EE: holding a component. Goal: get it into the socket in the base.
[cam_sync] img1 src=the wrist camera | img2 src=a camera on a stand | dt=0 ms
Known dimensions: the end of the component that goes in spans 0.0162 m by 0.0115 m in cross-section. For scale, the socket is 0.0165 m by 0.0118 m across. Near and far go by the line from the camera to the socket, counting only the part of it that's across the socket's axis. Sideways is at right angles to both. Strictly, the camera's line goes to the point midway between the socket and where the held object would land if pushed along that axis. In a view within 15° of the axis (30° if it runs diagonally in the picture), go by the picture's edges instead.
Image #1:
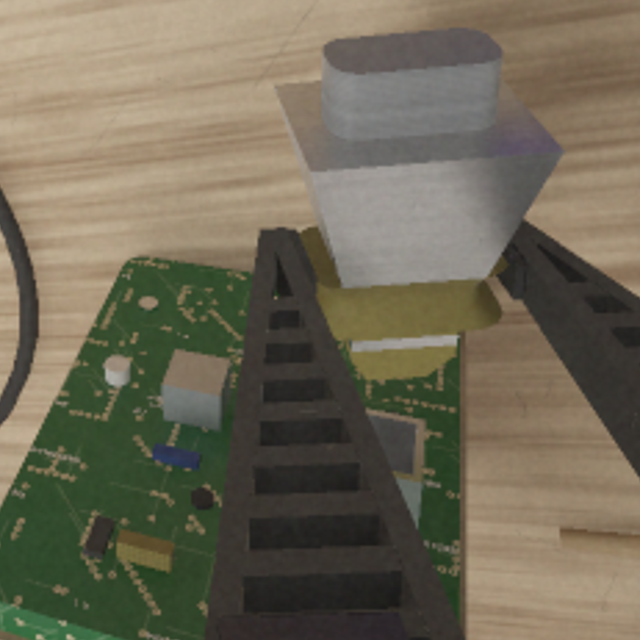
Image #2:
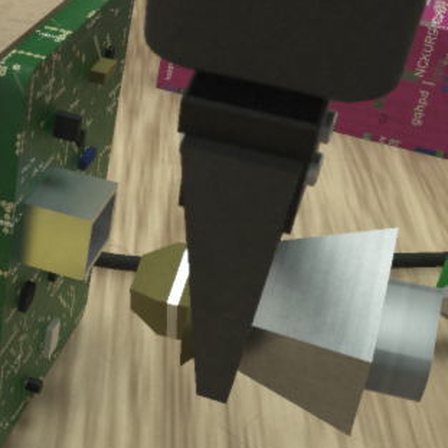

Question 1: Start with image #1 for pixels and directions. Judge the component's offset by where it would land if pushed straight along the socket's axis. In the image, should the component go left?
Yes
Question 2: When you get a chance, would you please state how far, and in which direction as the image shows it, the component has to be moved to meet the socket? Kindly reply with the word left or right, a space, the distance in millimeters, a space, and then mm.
left 3.5 mm
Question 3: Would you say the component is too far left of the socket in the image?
No
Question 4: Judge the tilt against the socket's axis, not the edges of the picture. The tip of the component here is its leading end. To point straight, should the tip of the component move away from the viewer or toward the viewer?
toward
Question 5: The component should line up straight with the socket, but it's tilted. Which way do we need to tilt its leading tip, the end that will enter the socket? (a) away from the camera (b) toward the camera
b
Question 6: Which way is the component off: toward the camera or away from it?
Away from the camera, 7.5 mm.
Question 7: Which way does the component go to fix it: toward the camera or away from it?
Toward the camera, 7.5 mm.
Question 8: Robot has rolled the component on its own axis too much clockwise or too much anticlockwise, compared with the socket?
anticlockwise
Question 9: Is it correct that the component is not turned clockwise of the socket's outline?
Yes
